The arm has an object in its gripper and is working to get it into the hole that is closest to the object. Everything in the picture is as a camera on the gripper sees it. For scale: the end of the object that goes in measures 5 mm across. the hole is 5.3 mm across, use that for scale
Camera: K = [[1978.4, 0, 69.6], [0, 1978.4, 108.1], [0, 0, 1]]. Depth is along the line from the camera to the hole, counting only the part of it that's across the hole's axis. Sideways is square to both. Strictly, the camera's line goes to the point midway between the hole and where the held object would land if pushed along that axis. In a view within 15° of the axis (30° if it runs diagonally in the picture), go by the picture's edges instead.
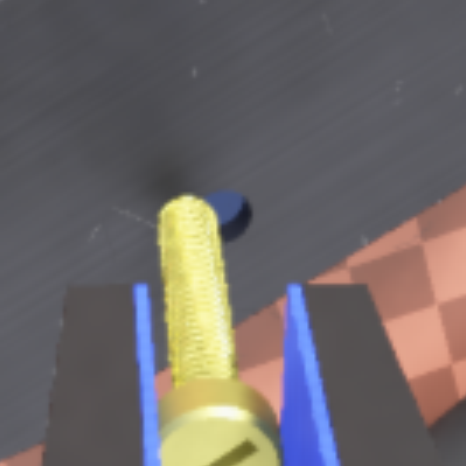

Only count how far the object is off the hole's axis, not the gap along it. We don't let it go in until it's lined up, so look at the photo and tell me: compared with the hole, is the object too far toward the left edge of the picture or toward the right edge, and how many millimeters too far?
Toward the left edge, 2.9 mm
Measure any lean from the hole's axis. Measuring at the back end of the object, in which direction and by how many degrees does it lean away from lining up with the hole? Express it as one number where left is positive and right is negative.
+7.8°
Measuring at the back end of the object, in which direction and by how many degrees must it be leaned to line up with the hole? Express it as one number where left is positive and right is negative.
-7.8°
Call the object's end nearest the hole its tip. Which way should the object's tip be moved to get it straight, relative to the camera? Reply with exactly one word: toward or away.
toward
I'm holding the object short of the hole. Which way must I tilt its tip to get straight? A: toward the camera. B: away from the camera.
A
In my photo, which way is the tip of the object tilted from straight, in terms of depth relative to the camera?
Away from the camera
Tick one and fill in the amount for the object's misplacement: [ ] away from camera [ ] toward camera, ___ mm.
Toward camera, 2.6 mm
